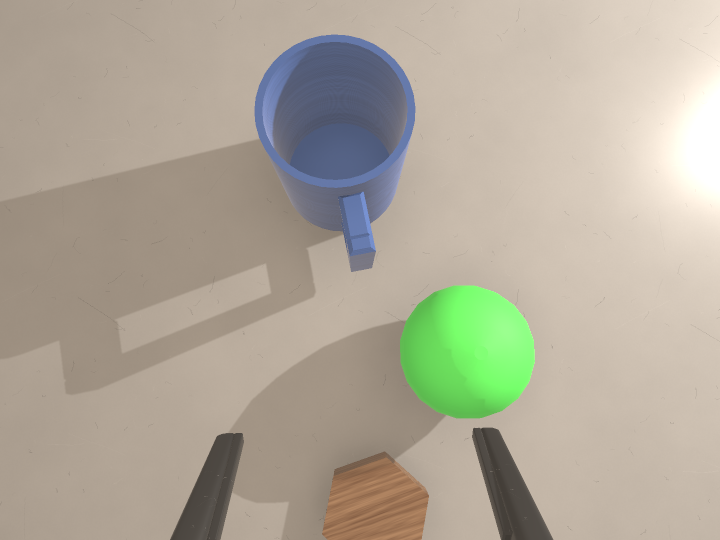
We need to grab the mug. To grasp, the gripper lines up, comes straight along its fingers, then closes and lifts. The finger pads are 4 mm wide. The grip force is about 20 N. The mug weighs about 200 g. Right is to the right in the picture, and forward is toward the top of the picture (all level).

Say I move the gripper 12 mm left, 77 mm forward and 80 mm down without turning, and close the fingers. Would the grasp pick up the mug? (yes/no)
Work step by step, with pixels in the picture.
Open fingertips: (259, 236) and (404, 234)
Their height above the table: 64 mm
Way in: clear.
The fingers overlap it by 18 mm from their tips.
Width at the pads: 11 mm
Once gripped, the pads press on it head-on.
Weight: about 200 g
Center of mass: (341, 163)
The pads can hold that.
Answer: yes

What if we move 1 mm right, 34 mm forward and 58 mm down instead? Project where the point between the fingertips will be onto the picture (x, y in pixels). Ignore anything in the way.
(360, 326)

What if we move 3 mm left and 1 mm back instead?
(348, 438)

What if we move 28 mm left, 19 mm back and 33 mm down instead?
(280, 470)

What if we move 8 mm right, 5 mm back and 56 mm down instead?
(378, 420)
